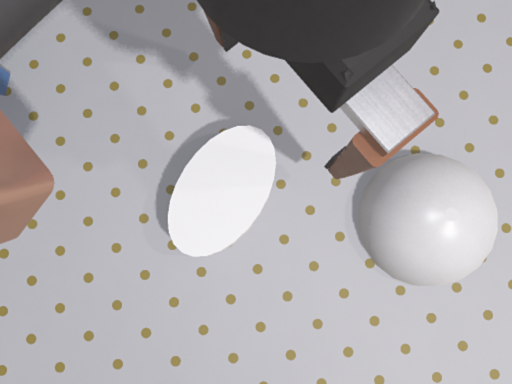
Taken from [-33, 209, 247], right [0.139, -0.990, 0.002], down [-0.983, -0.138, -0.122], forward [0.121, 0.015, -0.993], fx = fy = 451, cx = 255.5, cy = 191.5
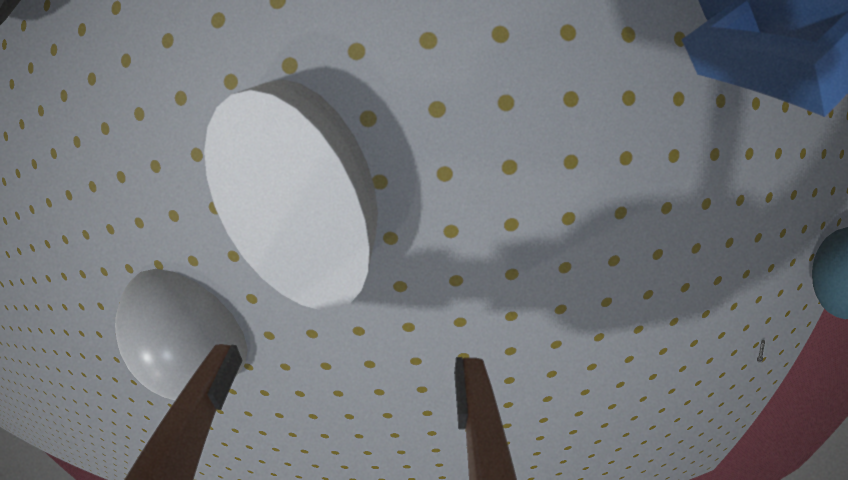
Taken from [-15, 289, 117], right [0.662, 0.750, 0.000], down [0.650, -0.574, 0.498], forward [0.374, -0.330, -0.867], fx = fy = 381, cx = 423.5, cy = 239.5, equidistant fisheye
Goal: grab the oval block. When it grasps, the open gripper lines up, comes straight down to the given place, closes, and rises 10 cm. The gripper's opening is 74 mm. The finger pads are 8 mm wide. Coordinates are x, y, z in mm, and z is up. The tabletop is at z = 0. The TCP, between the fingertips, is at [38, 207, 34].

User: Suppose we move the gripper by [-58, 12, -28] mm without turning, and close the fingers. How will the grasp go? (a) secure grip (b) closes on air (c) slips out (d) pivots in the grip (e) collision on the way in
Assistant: e

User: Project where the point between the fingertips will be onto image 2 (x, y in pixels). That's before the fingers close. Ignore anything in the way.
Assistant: [254, 183]

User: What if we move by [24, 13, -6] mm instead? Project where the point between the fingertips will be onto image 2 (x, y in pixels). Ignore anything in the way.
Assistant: [420, 367]

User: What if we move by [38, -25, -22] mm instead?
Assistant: [378, 391]

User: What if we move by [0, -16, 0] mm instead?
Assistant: [312, 379]

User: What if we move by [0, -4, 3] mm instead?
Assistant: [332, 371]
